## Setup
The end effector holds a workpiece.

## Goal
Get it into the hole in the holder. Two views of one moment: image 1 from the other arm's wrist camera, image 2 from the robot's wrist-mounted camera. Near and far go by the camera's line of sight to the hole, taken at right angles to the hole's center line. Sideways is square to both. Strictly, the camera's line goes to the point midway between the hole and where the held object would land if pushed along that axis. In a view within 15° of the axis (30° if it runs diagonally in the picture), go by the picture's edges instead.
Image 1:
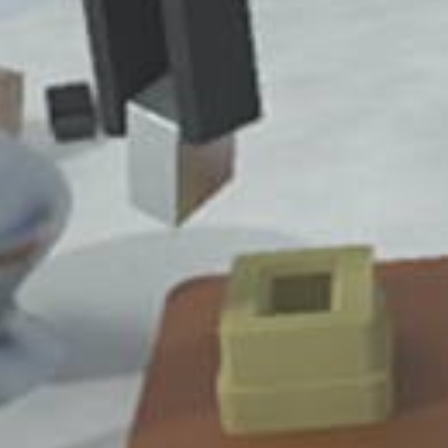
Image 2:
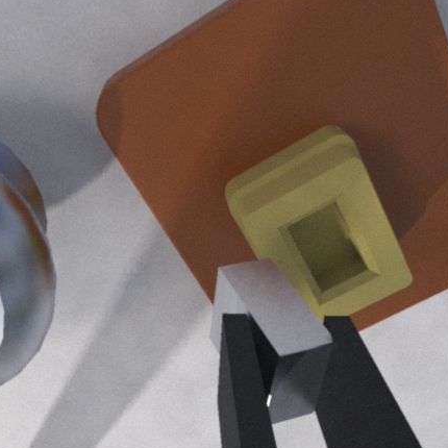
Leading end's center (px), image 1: [182, 192]
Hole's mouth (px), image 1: [299, 286]
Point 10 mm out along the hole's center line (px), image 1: [293, 241]
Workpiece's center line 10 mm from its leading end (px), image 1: [182, 154]
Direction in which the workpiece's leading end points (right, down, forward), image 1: [-0.16, 0.71, 0.69]
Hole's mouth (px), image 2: [330, 252]
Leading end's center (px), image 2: [237, 298]
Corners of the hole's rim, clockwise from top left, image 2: [288, 230], [338, 203], [371, 272], [323, 296]
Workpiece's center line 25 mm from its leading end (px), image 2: [295, 383]
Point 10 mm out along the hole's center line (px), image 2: [342, 271]
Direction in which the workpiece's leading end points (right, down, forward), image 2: [-0.35, -0.63, 0.69]
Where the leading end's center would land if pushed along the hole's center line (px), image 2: [228, 261]
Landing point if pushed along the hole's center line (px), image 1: [195, 273]
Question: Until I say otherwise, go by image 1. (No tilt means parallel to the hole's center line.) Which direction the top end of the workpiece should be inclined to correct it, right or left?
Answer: It should be inclined to the left.
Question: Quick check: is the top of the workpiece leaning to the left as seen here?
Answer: No.
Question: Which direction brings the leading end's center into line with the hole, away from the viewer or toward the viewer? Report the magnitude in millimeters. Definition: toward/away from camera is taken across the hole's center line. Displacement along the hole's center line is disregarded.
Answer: Toward, 13 mm
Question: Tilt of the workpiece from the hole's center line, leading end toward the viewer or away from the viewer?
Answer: Away
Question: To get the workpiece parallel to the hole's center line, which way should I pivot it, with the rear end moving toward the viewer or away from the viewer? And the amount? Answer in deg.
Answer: Away, 20°
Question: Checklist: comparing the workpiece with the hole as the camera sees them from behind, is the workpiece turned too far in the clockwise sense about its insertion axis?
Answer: Yes
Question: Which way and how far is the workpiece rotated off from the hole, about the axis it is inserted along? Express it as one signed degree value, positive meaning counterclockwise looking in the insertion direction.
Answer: -32°
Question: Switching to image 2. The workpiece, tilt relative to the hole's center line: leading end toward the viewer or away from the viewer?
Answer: Toward
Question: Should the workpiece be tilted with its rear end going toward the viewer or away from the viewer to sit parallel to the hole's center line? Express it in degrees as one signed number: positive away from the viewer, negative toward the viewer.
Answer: -18
